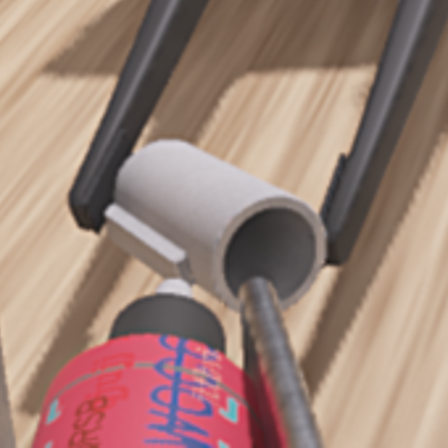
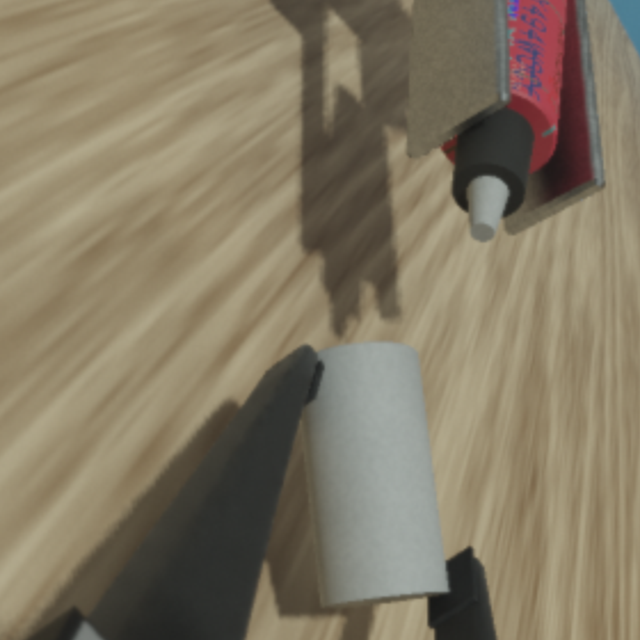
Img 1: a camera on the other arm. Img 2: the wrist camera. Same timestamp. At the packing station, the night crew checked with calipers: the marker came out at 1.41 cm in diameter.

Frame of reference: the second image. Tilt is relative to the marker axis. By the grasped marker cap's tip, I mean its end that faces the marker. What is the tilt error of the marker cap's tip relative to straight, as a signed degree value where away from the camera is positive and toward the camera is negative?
-25.1°

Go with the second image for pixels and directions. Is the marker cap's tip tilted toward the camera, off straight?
Yes.
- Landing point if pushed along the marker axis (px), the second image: (386, 224)
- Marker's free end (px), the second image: (482, 232)

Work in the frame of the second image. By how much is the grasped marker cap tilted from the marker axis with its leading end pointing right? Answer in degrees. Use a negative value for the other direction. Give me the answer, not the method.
-16.9

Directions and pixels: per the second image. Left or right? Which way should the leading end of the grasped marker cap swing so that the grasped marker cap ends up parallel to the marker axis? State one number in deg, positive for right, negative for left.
16.9
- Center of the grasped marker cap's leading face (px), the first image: (270, 257)
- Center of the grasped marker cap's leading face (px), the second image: (356, 359)
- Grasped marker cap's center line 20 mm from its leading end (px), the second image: (371, 491)
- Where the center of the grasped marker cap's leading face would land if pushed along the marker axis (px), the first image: (270, 374)
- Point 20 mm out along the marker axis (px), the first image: (184, 218)
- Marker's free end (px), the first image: (174, 294)
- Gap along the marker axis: 30.1 mm
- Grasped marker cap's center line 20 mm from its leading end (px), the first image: (207, 220)

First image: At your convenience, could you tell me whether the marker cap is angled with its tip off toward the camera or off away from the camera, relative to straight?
Toward
